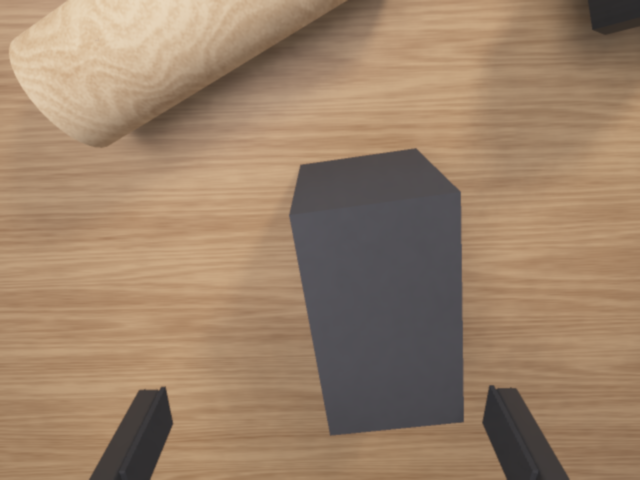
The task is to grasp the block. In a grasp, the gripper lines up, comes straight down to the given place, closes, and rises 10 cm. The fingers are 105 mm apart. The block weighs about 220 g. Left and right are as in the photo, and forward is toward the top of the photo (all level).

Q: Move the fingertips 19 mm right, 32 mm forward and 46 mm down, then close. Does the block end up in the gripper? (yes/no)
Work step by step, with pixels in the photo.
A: Open fingertips: (242, 259) and (503, 257)
Their height above the table: 19 mm
Way in: clear.
The fingers overlap it by 42 mm from their tips.
Width at the pads: 49 mm
Once gripped, the pads press on it about 5° from head-on.
Weight: about 220 g
Center of mass: (375, 283), 5 mm horizontally from the middle of where it's gripped
The pads can hold that.
Answer: yes

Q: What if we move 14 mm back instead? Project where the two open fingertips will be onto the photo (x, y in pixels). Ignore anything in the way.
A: (175, 434) and (478, 434)

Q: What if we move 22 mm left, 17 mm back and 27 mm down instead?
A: (144, 385) and (400, 384)
